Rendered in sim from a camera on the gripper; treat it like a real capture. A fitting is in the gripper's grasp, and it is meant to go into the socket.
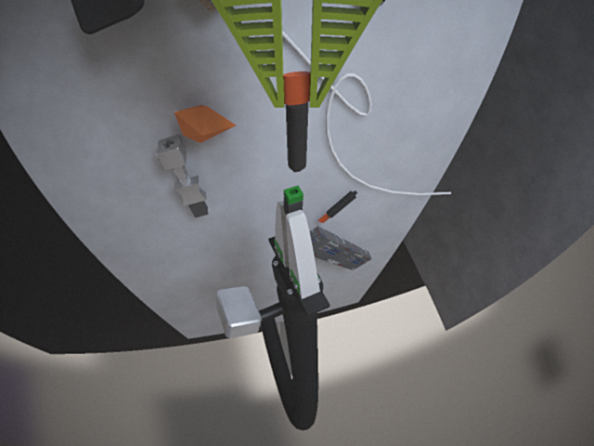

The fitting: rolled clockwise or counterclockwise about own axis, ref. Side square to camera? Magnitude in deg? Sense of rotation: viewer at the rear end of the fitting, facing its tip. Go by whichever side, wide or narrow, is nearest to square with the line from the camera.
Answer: Unclear from this view: probably between 13° clockwise and 24° counterclockwise. A closer look or another angle would help.

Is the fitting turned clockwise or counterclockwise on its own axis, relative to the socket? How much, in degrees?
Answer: Unclear from this view: probably between 43° clockwise and 6° clockwise. I'd look again from closer, or from another side.

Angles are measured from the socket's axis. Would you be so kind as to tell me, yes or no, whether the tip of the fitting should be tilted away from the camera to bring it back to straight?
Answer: No

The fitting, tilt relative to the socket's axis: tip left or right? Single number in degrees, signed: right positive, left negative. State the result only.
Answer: 2

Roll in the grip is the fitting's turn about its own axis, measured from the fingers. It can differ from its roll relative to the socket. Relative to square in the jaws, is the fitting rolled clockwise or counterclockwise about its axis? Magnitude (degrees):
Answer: Can't tell exactly from this view: probably between 3° counterclockwise and 40° counterclockwise. A closer look or another angle would help.

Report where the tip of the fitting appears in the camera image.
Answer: (296,169)

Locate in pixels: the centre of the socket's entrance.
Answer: (293,191)

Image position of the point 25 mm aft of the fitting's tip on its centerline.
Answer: (296,138)

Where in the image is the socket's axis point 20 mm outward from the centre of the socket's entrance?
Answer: (294,169)

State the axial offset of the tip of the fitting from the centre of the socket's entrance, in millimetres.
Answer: 20.1

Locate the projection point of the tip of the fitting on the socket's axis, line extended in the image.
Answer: (294,169)

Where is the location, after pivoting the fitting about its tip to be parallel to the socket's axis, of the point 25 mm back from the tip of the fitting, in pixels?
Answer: (298,136)

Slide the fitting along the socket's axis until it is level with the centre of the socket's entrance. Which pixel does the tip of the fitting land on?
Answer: (296,191)
